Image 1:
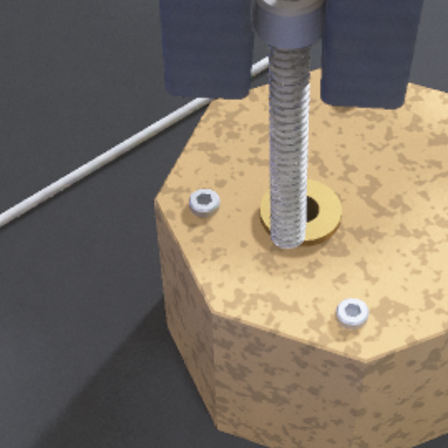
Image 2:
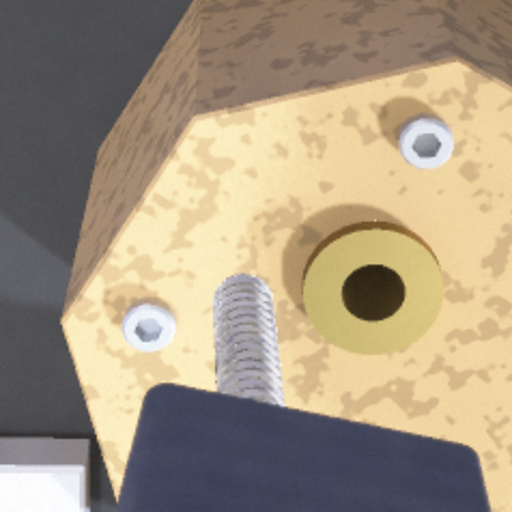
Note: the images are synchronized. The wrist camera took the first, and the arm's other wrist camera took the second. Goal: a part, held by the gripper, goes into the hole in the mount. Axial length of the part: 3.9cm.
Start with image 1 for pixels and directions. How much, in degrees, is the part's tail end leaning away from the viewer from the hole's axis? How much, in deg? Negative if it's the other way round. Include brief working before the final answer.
If it were straight, the part would be seen about 40° from end-on
It's seen about 42° from end-on
Its tail end leans 42 - 40 = 2° away from the viewer, so its tip points toward the viewer
Answer: 2

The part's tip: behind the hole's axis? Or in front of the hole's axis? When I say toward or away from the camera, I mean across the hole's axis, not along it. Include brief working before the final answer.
Image 1: tip at (287, 236), hole at (300, 208)
Image 2: tip at (242, 299), hole at (373, 293)
Let g be the gap along the axis, d the offset away from image 1's camera, and s the offset to the right in image 1
s ≈ -1.7 mm
In image 1 it looks -3.9 mm out along the axis: 0.66 g + 0.75 d + 0.01 s = -3.9
In image 2 it looks -10.6 mm across the axis (right is positive): 0.91 d - 0.41 s = -10.6
Solving: g = 8.2 mm, d = -12.4 mm
Answer: in front

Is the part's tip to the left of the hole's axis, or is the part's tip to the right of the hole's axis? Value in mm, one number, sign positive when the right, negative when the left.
-1.7

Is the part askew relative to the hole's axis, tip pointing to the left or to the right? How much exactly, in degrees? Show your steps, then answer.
Tip at (287, 236)
30 mm back along its center line: (289, 60)
If it were straight, that would be at (296, 66)
The difference has a component of 8.0 px to the left
At about 8.72 px/mm, that's 8.0 / 8.72 = 0.9 mm
Its tail end leans asin(0.9 / 30) = 2° that way, so its tip points to the right
Answer: right, 2°

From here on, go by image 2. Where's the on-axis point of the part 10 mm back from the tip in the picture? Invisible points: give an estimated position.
(248, 372)

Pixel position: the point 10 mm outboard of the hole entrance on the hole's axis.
(385, 361)

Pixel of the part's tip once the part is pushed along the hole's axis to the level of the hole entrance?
(242, 247)

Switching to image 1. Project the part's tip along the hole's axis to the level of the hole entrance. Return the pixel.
(285, 272)
